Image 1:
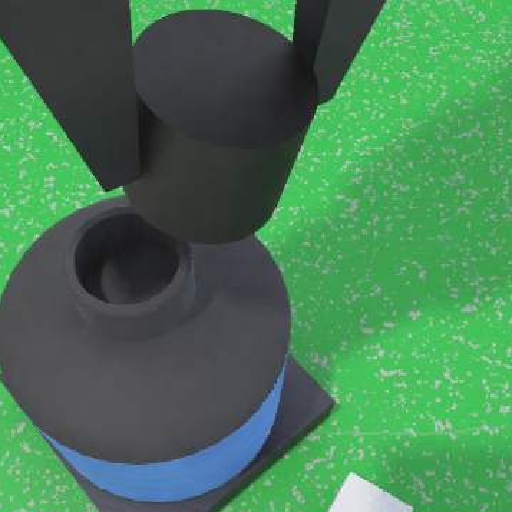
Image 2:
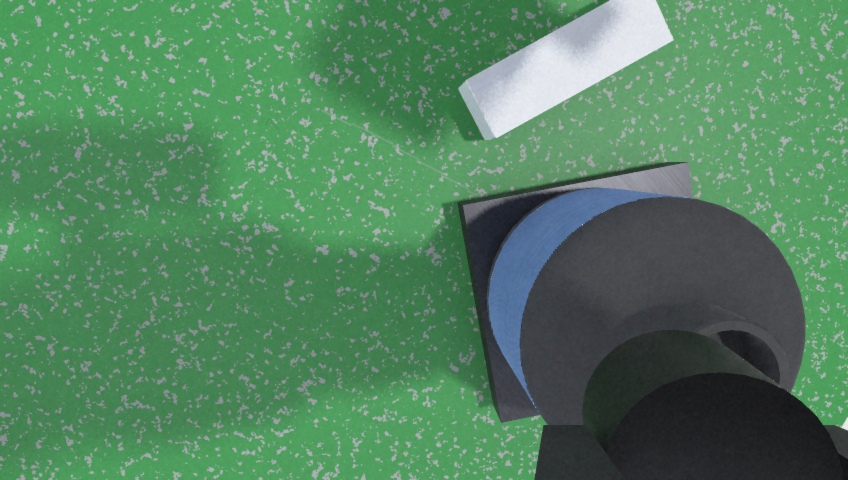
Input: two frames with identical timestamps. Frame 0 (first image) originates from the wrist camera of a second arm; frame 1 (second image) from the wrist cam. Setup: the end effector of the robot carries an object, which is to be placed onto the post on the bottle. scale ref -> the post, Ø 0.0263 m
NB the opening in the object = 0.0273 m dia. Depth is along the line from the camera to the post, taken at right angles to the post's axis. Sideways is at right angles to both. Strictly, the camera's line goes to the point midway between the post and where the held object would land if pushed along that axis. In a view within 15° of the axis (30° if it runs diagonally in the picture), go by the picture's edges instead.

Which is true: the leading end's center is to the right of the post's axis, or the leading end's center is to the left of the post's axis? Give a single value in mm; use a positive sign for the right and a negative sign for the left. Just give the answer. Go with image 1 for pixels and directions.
17.0

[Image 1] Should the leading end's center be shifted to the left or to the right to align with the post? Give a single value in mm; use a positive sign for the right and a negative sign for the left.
-17.0

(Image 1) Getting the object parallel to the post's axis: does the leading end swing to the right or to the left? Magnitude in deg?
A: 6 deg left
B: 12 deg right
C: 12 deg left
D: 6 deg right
B

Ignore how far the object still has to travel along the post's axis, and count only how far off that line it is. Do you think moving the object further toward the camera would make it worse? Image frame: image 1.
No

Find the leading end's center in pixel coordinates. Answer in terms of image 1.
[201, 179]

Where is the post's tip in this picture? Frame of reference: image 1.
[126, 257]

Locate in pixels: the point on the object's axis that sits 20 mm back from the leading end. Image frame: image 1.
[221, 98]

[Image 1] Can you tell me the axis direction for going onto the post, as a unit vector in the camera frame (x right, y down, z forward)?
[0.01, 0.40, 0.92]

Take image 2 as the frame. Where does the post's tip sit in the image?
[728, 382]

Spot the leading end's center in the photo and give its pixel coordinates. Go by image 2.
[671, 414]

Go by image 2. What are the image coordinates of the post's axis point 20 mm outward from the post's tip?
[796, 427]

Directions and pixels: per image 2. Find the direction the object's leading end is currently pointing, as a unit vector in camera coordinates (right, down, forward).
[0.15, -0.08, 0.99]

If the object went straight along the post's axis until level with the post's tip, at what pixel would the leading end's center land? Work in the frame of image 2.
[639, 386]

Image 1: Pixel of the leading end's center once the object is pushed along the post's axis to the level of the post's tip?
[204, 218]
